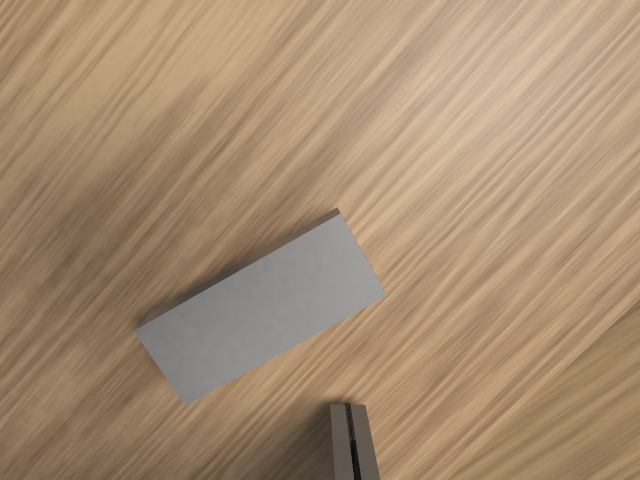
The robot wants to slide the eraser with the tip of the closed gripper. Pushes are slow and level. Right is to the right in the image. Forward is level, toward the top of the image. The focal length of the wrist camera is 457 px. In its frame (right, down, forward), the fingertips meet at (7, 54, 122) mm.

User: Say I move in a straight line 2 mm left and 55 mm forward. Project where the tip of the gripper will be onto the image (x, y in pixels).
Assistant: (338, 241)

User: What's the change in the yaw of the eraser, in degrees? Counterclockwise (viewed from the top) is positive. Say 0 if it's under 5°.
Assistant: 37
